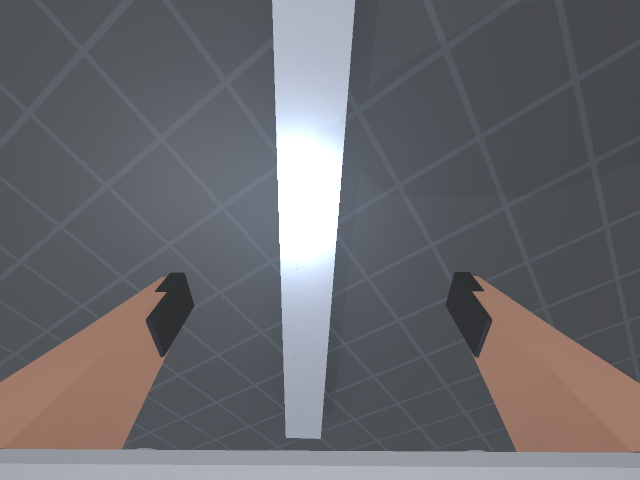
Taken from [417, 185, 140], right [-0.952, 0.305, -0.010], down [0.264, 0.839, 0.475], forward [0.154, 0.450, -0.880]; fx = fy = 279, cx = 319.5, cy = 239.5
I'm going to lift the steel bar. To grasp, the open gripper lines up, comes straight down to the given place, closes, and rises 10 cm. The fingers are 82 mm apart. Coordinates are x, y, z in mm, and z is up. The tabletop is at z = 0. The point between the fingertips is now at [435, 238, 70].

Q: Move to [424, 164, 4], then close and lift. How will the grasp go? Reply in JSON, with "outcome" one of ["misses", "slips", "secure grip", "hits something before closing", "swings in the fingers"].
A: {"outcome": "swings in the fingers"}
